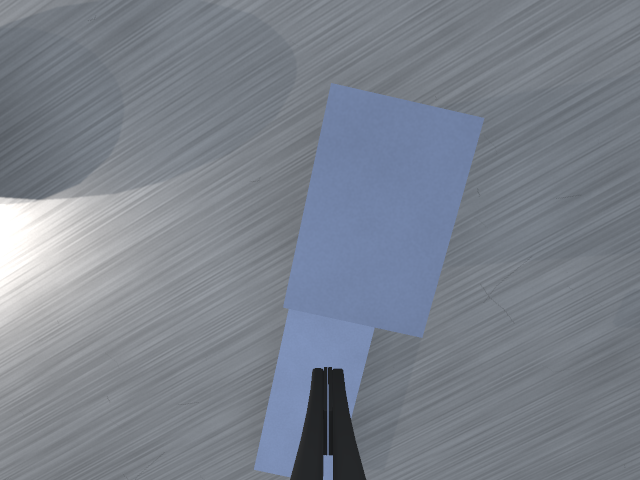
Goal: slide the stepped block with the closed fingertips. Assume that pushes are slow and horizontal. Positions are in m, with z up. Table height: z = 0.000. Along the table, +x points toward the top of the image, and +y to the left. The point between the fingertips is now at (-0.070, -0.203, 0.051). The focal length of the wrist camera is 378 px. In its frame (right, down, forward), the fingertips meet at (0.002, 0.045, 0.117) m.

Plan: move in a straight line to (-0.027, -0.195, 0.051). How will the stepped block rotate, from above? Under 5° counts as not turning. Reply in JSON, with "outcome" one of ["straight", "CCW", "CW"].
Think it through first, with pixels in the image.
The push goes from (327, 387) to (300, 252).
In the image, it goes mostly up.
The center of mass is at (352, 251). Projected to the push's height, it's at (357, 266).
The push's line passes left of the center of mass.
Pushing up, left of the center of mass, turns it clockwise.
Answer: {"outcome": "CW"}
